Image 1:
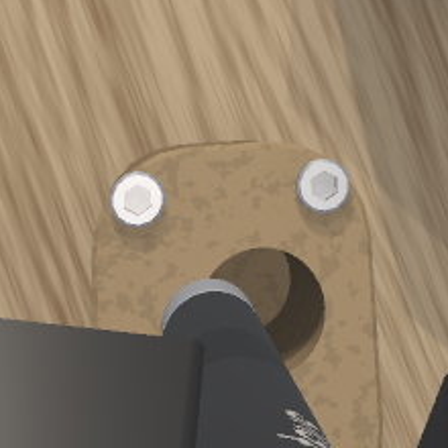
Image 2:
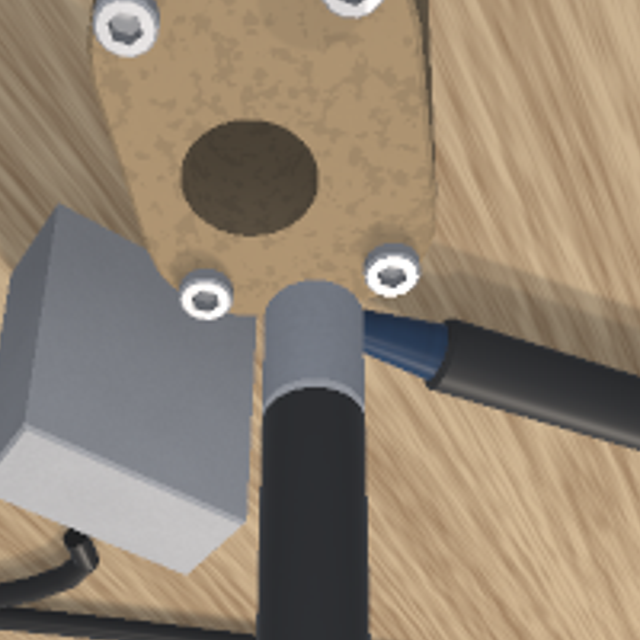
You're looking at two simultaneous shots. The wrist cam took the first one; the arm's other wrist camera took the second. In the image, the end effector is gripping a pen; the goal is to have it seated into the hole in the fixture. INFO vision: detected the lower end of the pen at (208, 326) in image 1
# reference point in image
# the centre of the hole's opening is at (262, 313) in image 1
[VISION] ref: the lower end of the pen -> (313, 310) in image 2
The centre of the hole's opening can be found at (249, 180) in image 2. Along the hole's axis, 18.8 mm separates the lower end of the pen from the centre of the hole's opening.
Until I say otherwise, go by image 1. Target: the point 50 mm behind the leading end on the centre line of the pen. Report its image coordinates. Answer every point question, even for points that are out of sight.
(230, 408)
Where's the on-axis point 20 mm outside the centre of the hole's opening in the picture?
(277, 334)
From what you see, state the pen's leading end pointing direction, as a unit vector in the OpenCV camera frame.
[-0.15, 0.17, 0.97]
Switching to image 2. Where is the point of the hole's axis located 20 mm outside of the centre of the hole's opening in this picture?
(241, 318)
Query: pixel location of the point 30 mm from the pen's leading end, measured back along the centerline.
(313, 558)
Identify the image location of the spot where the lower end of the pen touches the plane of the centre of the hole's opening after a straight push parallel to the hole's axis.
(316, 180)
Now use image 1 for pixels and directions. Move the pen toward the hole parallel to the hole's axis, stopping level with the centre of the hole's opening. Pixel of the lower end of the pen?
(200, 306)
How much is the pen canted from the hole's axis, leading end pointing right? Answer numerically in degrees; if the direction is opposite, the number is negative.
1
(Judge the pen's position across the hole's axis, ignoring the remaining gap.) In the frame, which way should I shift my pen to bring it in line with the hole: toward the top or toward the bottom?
bottom
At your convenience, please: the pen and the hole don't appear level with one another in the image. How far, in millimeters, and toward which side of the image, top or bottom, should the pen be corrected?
Toward the bottom, 0.8 mm
